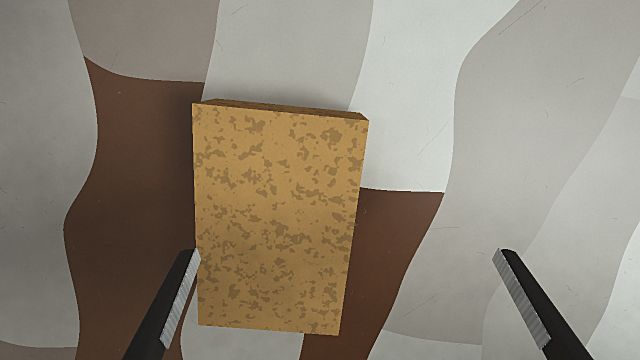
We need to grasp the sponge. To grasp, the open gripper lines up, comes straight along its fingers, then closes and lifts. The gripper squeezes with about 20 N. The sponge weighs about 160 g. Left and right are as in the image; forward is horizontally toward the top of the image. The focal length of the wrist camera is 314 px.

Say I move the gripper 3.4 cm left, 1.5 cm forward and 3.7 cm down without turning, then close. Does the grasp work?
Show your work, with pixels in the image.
Open fingertips: (149, 180) and (381, 181)
Their height above the table: 1.4 cm
Way in: clear.
The fingers overlap it by 1.6 cm from their tips.
Width at the pads: 6.6 cm
Once gripped, the pads press on it head-on.
Weight: about 160 g
Center of mass: (278, 219)
The pads can hold that.
Answer: Yes.

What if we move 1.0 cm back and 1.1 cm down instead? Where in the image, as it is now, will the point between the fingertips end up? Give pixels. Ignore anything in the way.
(344, 261)

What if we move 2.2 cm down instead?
(342, 225)

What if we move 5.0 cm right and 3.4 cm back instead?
(474, 331)

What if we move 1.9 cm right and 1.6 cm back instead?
(397, 290)

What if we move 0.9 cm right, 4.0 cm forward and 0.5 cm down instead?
(376, 139)

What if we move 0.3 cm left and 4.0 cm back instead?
(338, 342)

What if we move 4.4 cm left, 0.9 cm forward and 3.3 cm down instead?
(243, 195)

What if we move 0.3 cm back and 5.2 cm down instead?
(338, 204)
